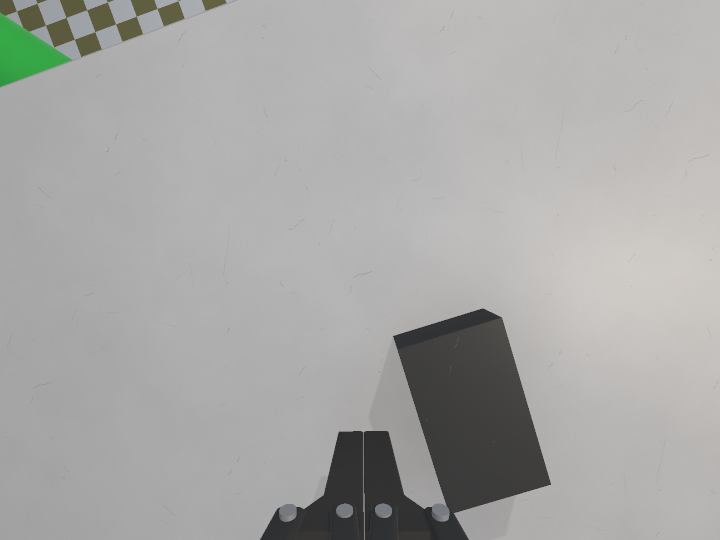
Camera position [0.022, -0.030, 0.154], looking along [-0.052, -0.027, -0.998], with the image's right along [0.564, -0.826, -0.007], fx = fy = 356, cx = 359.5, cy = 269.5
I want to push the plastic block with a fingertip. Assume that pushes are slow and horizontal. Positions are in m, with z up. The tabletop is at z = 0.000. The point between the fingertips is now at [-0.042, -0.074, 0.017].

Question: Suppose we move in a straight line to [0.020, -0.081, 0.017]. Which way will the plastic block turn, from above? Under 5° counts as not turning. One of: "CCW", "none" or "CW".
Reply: CW

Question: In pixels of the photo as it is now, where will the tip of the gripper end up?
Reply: [467, 329]
